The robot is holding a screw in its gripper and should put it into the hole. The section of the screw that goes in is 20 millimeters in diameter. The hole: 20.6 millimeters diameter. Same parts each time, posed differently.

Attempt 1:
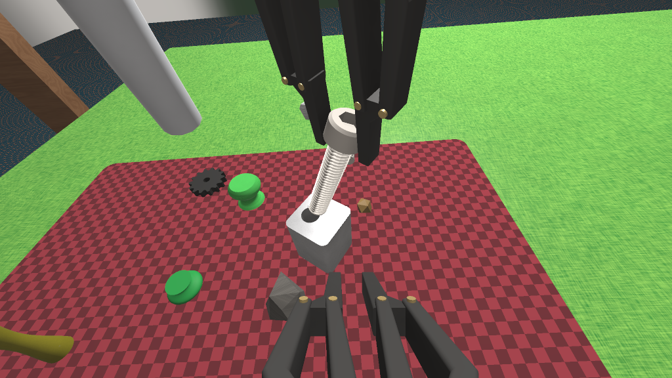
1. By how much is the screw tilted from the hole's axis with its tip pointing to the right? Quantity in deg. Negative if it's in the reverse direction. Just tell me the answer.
-18
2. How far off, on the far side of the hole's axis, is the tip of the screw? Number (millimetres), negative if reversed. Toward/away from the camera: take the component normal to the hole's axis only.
-5.6
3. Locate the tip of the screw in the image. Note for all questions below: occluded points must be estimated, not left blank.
[317, 207]
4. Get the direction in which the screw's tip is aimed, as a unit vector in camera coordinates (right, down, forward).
[-0.27, 0.60, 0.75]

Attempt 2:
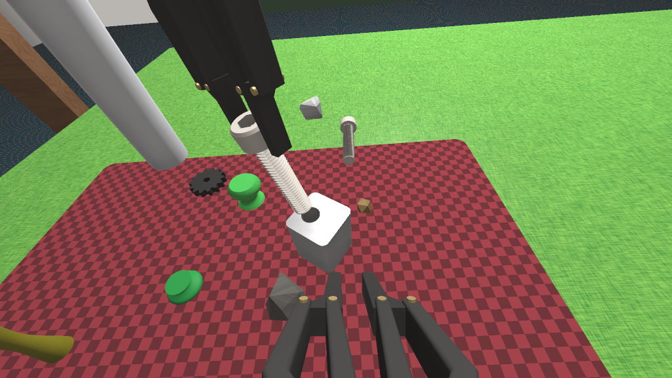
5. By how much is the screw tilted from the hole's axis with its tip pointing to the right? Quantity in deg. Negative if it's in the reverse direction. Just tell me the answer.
10
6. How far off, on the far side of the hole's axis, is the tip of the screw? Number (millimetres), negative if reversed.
2.6
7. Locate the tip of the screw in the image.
[302, 206]
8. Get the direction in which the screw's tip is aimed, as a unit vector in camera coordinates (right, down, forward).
[0.24, 0.61, 0.75]

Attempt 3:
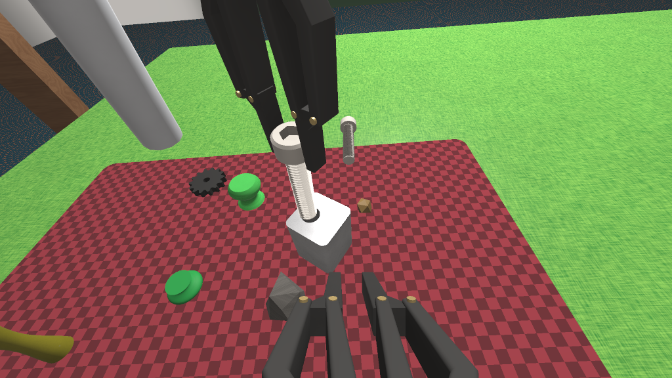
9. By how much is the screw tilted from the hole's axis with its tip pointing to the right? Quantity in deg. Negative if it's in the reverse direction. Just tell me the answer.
-2
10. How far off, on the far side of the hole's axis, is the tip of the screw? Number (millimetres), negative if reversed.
3.1
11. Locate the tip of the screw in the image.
[307, 212]
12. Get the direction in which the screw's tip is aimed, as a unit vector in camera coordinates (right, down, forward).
[0.02, 0.61, 0.80]

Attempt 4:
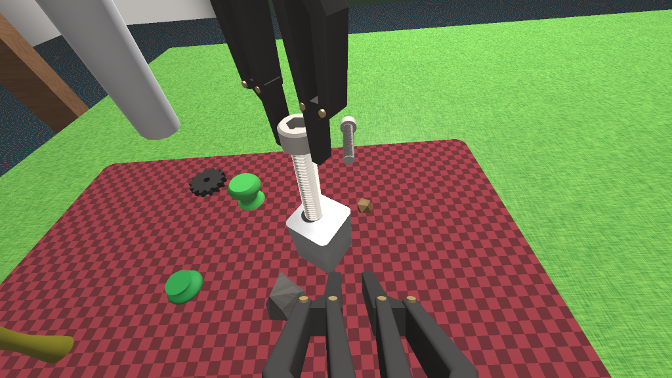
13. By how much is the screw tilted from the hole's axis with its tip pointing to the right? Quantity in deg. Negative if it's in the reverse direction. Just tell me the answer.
-2
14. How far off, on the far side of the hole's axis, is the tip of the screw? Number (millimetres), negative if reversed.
-4.0
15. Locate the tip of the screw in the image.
[314, 214]
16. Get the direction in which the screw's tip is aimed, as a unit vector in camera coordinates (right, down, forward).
[0.04, 0.68, 0.73]
